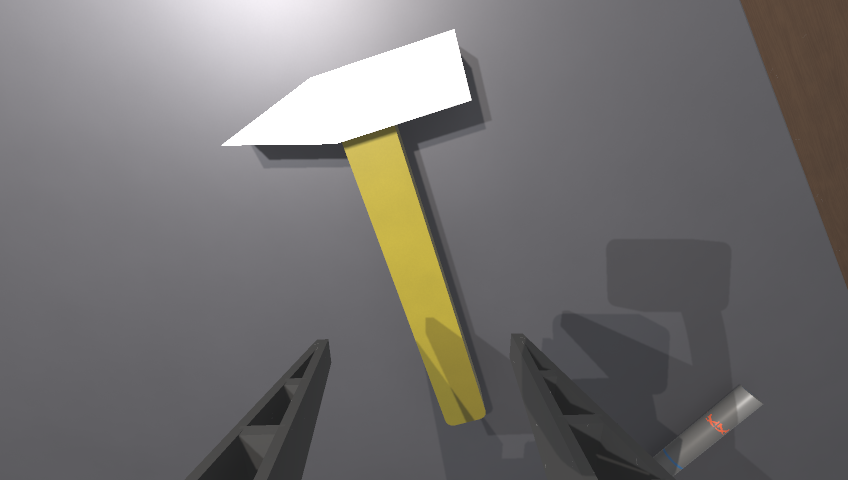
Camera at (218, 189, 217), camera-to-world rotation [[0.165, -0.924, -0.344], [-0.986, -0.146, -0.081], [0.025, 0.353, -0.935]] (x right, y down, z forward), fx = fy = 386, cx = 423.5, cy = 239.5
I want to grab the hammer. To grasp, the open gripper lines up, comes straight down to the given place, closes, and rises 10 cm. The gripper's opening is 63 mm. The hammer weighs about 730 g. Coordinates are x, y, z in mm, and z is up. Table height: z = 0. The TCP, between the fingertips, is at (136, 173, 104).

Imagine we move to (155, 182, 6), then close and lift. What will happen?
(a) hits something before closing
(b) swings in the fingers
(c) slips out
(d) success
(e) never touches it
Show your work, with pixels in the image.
Open fingertips: (352, 212) and (463, 210)
Their height above the table: 6 mm
Way in: clear.
The fingers overlap it by 17 mm from their tips.
Width at the pads: 33 mm
Once gripped, the pads press on it about 20° from head-on.
Weight: about 730 g
Center of mass: (373, 120), 51 mm horizontally from the middle of where it's gripped
That's more twist than the pads can resist.
Answer: b

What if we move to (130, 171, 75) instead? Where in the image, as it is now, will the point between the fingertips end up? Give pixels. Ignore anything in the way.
(422, 318)

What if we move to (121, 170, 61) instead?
(419, 319)

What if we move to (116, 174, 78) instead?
(410, 348)
